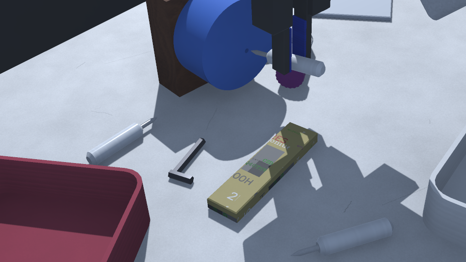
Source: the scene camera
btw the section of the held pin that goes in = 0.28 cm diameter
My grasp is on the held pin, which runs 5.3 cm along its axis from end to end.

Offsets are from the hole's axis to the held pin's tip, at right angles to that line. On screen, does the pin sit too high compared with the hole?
Yes
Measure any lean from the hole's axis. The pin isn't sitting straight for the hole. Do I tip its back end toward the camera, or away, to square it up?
Toward
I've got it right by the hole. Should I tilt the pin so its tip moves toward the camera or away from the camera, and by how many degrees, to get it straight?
Tip away from the camera, 4.2°
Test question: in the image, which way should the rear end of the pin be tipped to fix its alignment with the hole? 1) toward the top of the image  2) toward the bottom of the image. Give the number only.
2
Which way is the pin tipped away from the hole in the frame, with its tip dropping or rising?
dropping
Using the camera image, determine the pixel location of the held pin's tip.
(251, 50)
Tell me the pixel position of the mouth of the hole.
(246, 50)
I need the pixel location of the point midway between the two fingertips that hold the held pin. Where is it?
(291, 65)
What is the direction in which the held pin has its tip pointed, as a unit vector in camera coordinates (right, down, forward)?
[-0.76, -0.29, 0.58]
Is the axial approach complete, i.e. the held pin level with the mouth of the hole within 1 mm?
No
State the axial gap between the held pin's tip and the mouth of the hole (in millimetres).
4.3
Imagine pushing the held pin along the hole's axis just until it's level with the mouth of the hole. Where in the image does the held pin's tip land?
(246, 48)
